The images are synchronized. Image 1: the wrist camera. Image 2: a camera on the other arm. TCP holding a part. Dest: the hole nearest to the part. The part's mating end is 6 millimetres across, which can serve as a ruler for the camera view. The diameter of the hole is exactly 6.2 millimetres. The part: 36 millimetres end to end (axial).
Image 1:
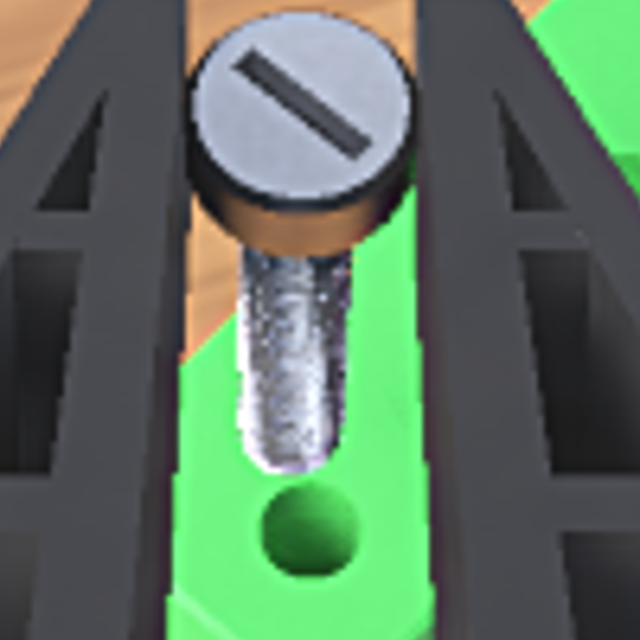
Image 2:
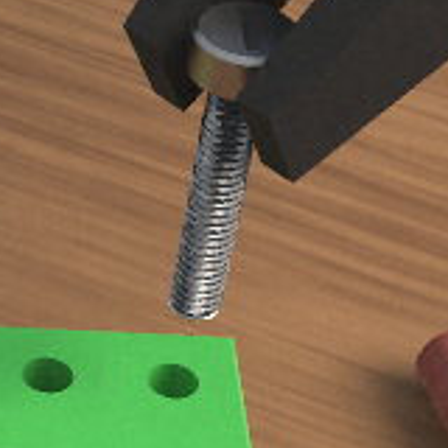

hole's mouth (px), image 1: (310,530)
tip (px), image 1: (291,429)
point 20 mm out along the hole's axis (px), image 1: (311,380)
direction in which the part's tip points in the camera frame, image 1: [-0.02, 0.59, 0.81]
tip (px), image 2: (194,305)
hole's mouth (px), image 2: (172,380)
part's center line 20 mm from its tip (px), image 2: (222,159)
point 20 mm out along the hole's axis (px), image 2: (201,246)
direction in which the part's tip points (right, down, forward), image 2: [-0.06, 0.66, 0.75]
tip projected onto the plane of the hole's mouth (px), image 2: (176,387)
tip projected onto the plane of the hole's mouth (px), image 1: (291,521)
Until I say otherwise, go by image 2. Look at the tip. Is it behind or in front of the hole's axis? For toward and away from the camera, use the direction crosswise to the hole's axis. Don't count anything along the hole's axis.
in front
